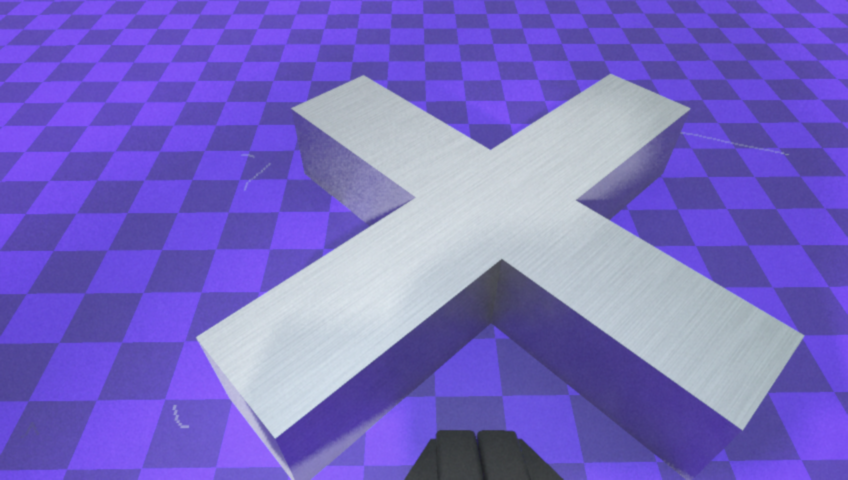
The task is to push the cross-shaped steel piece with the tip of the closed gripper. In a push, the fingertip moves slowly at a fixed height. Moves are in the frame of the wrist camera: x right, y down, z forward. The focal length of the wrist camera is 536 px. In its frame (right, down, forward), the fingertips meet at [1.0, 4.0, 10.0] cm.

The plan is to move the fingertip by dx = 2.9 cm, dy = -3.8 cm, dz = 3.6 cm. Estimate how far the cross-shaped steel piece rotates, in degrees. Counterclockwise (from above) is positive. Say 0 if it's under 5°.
21

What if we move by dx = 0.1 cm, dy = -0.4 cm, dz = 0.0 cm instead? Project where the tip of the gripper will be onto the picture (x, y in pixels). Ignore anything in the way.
[482, 432]

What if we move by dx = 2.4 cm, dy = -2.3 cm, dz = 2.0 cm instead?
[575, 314]
